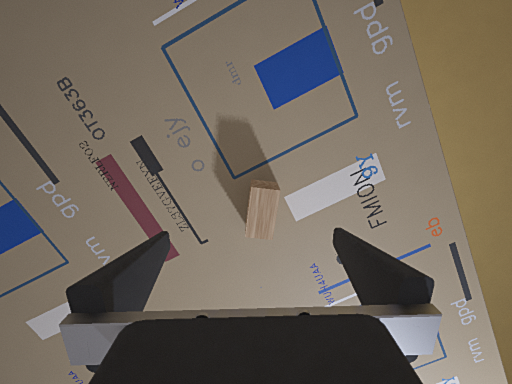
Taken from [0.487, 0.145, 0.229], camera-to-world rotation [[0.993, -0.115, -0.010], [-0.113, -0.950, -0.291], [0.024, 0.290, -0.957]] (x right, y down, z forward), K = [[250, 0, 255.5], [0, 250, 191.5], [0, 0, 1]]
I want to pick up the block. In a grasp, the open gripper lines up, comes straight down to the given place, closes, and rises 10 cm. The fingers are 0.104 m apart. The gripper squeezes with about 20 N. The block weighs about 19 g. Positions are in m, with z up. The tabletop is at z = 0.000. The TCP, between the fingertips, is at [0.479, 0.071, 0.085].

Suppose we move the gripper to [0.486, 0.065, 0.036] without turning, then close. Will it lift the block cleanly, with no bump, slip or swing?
No.

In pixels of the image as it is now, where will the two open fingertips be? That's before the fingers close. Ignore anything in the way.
[197, 217] and [323, 214]

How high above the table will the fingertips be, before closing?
0.036 m

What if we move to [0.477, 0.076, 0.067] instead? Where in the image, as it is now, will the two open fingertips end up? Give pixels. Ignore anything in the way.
[172, 222] and [321, 219]

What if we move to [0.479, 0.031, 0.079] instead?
[184, 287] and [331, 283]

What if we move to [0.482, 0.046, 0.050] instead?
[193, 247] and [323, 244]

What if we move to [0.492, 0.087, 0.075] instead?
[189, 208] and [347, 205]
